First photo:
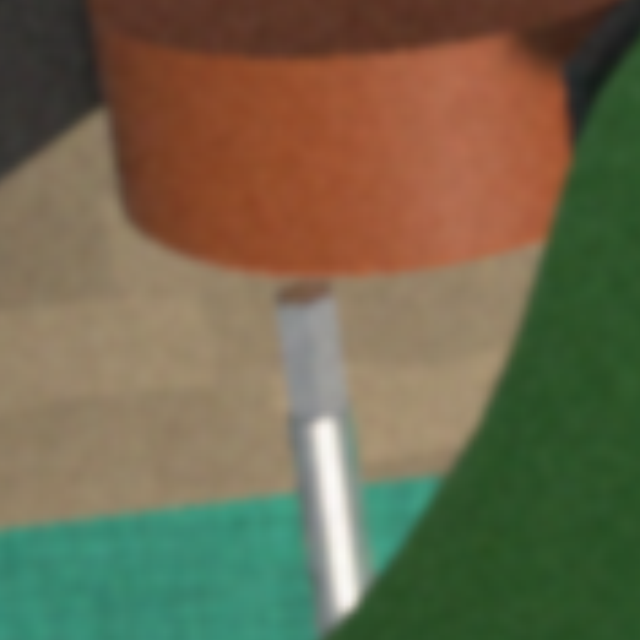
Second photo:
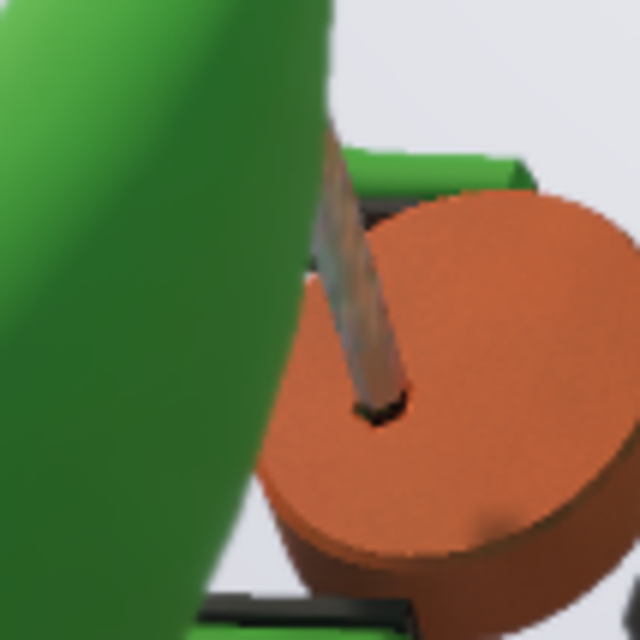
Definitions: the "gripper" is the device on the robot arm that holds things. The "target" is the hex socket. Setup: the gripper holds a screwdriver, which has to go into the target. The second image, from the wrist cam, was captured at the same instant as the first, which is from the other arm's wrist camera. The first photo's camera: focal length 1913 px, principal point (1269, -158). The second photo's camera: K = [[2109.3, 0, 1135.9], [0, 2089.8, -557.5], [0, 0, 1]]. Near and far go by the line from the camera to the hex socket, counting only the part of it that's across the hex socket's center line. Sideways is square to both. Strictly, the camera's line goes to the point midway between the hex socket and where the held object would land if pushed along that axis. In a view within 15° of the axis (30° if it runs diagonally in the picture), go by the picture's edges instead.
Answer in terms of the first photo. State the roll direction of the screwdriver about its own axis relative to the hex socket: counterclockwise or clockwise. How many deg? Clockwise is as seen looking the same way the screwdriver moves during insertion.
Can't tell exactly from this view: somewhere between 13° clockwise and 22° counterclockwise. I'd look again from closer, or from another side.
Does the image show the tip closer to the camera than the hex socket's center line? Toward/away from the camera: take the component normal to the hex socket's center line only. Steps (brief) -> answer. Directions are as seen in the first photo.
The first photo: tip at (303, 291), hex socket at (330, 190)
The second photo: tip at (382, 389), hex socket at (383, 400)
Let g be the gap along the axis, d the offset away from the first photo's camera, and s the offset to the right in the first photo
s ≈ -2.6 mm
In the first photo it looks 7.1 mm out along the axis: 0.91 g - 0.41 d = 7.1
In the second photo it looks 0.2 mm across the axis (right is positive): 0.53 d + 0.85 s = 0.2
Solving: g = 9.9 mm, d = 4.5 mm
=> No
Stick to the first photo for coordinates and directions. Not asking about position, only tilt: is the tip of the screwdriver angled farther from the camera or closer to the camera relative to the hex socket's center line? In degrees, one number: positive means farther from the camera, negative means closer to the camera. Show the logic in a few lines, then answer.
Tip at (303, 291)
20 mm back along its center line: (334, 519)
If it were straight, that would be at (333, 519)
The difference has a component of 0.3 px farther from the camera
At about 7.03 px/mm, that's 0.3 / 7.03 = 0.0 mm
Its rear end leans asin(0.0 / 20) = 0° that way
=> 0
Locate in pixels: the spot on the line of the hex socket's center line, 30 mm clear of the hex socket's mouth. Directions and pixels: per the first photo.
(375, 544)
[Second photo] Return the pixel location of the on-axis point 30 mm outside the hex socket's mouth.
(328, 218)
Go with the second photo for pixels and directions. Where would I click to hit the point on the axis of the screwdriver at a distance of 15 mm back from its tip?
(355, 297)
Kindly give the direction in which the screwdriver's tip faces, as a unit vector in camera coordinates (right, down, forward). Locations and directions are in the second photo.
[-0.05, 0.81, 0.58]
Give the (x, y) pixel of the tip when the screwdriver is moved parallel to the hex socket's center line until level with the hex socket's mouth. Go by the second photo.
(399, 444)
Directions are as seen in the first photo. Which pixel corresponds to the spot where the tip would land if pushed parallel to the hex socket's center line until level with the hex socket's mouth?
(288, 172)
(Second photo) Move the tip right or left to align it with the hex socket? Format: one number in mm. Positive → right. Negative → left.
-0.2
